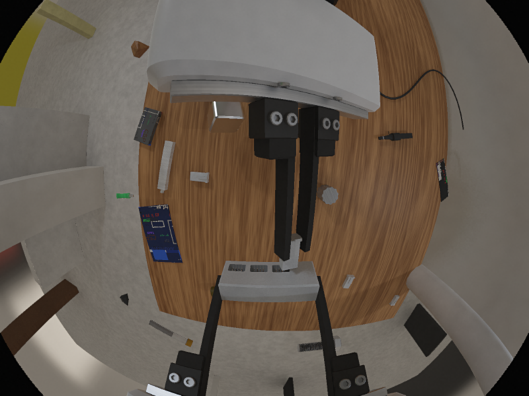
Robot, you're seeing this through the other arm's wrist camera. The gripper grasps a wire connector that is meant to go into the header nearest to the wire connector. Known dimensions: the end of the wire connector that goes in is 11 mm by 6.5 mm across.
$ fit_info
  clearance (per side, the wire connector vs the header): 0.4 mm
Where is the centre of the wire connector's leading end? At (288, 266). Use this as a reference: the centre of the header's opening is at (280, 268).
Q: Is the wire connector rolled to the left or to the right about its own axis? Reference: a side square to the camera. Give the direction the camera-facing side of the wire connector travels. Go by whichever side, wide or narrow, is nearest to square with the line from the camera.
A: Right

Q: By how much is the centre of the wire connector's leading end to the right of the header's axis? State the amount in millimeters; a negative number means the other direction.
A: 4.9

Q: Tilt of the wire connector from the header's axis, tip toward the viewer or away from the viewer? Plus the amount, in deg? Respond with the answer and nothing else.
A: Toward, 1 degree

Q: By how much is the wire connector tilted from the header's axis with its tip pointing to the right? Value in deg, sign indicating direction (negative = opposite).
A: 0

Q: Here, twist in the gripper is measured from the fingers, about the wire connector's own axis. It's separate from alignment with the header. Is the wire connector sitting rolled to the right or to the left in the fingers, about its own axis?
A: Left

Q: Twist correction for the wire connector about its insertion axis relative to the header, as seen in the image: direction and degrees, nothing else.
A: clockwise 16°

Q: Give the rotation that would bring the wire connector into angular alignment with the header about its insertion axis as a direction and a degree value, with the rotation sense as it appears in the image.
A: clockwise 16 deg

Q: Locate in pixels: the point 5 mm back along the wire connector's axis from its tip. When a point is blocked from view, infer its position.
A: (288, 260)

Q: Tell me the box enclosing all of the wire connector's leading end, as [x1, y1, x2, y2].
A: [278, 262, 297, 271]

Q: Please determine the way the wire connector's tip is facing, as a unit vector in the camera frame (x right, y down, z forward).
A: [0.01, 0.94, 0.33]

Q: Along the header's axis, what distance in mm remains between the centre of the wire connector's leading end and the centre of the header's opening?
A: 2.0 mm

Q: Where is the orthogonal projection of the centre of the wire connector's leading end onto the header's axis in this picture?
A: (280, 266)

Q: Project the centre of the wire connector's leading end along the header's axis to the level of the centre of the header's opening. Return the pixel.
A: (288, 268)

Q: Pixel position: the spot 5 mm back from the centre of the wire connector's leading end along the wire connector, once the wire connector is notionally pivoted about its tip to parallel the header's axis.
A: (288, 260)

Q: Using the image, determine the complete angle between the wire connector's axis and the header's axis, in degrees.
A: 1 degree
